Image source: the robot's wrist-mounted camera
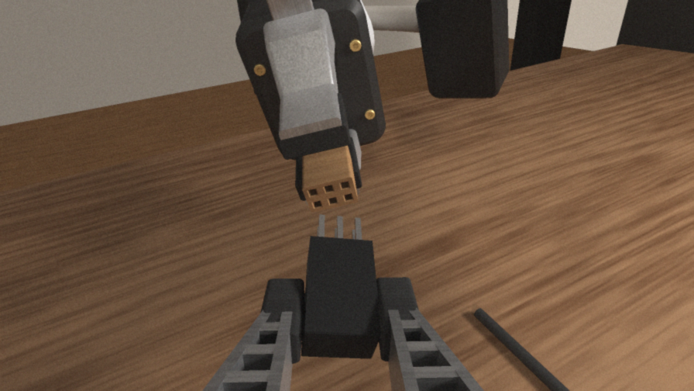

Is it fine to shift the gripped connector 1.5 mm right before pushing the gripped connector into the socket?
Not yet. That move goes the wrong way. Tilt the gripped connector's tail end 3.5° right and 2.7° closer to the camera, pivoting on its tip. Roll it 21.0° counterclockwise, as seen from its tail end. Shift the gripped connector 1.5 mm left. Then slide it straight in.

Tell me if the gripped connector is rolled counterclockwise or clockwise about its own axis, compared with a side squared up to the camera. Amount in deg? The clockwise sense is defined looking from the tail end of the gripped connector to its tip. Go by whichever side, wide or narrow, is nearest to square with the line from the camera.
Clockwise, 8.1°

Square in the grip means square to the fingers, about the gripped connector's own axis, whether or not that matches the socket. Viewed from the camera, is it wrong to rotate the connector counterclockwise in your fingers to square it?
No

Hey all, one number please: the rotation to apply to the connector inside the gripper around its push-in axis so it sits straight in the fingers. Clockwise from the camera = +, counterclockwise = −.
-7.2°
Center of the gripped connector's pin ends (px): (338, 224)
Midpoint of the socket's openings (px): (330, 195)
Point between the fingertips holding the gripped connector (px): (339, 292)
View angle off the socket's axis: 40.1°
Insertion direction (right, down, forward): [-0.09, -0.63, 0.77]
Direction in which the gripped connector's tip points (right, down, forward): [-0.03, -0.67, 0.74]
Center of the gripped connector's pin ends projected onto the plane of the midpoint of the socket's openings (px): (335, 195)
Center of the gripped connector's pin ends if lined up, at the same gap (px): (333, 223)
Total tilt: 4.4°
